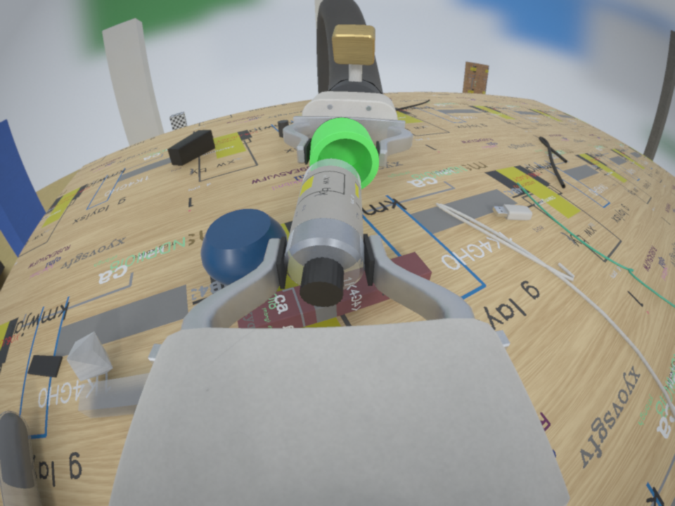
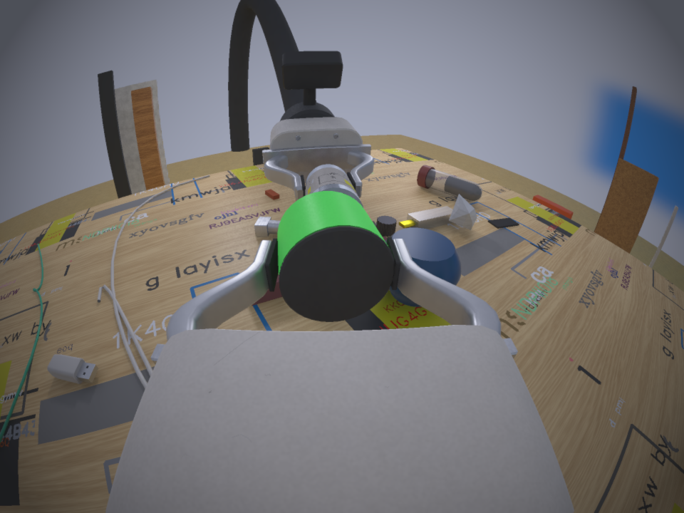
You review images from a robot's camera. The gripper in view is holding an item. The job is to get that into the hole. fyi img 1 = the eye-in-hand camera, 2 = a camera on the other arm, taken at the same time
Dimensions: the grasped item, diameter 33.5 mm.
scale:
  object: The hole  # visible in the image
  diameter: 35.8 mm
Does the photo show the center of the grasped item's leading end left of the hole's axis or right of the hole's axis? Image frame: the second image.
right

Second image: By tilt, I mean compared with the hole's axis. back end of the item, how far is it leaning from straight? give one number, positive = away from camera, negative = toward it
+5.3°

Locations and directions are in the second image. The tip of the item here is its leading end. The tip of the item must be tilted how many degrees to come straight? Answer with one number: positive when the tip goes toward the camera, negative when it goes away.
-5.3°

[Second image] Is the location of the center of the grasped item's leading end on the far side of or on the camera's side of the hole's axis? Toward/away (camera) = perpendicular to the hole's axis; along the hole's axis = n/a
far side
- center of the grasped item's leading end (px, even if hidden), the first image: [331, 182]
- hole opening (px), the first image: [344, 164]
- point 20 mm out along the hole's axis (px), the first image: [347, 178]
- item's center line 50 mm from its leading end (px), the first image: [326, 240]
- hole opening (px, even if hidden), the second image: [324, 234]
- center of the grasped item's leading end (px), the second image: [335, 217]
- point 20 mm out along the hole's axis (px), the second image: [319, 217]
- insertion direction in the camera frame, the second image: [0.20, 0.54, -0.81]
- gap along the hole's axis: 21.4 mm
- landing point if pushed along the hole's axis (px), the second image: [343, 236]
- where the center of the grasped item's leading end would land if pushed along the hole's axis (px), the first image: [330, 167]
